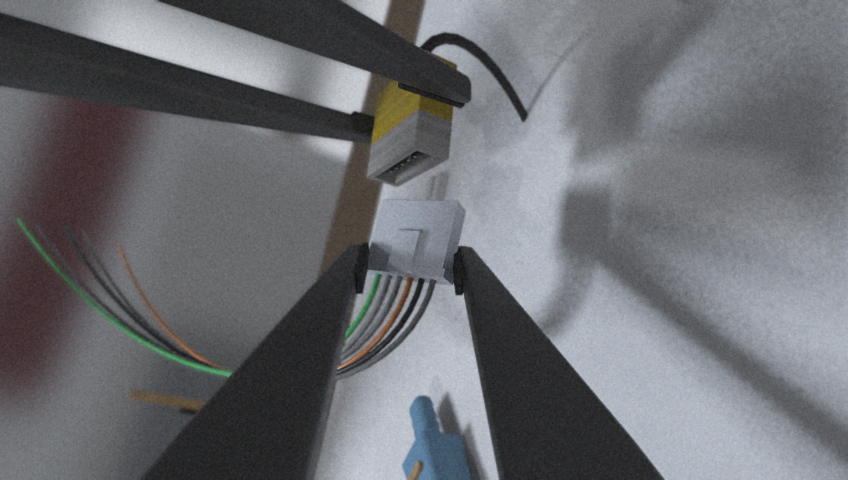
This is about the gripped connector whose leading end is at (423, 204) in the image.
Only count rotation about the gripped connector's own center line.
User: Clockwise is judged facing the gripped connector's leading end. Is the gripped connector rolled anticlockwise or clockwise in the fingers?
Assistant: Clockwise
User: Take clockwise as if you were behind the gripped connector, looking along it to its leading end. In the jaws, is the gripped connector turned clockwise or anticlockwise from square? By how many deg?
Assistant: 27.1° anticlockwise
